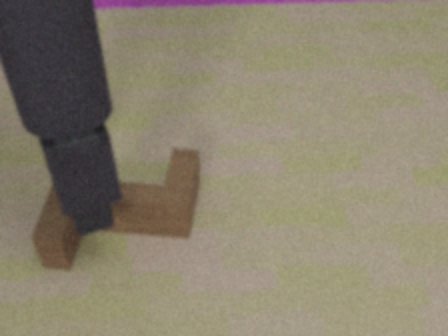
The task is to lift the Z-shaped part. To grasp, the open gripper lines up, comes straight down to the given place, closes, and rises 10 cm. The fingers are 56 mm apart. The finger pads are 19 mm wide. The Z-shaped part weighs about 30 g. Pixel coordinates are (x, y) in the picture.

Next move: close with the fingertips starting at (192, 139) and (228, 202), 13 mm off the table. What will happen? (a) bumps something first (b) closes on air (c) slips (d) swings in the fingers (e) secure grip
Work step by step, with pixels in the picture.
Way in: clear.
The fingers overlap it by 11 mm from their tips.
They meet a corner or a slope.
That's too steep for friction to hold.
Answer: c
